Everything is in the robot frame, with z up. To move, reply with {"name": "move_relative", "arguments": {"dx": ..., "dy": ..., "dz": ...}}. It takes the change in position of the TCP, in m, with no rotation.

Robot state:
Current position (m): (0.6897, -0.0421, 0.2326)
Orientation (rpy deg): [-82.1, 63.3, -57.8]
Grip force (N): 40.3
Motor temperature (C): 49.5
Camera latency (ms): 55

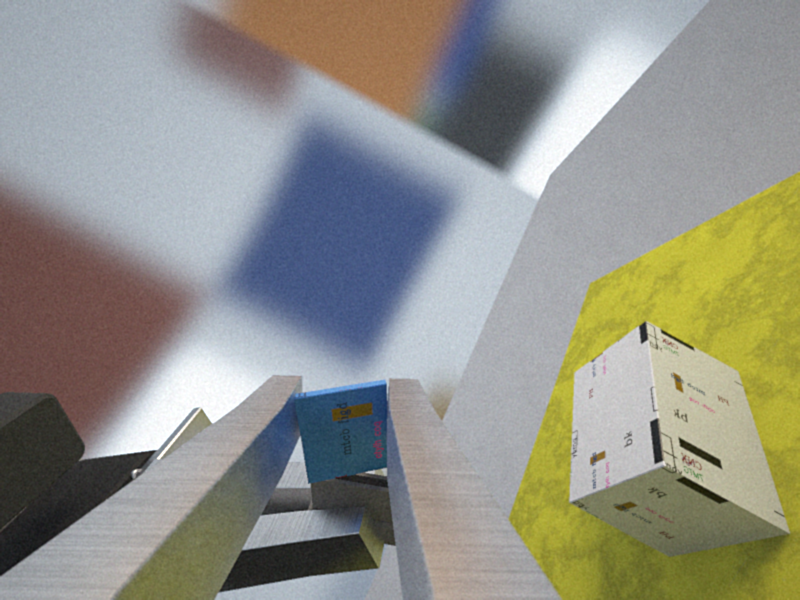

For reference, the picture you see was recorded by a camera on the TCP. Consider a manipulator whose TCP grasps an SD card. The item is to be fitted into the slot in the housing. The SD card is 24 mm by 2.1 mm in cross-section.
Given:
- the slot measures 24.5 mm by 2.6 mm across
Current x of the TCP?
0.6897
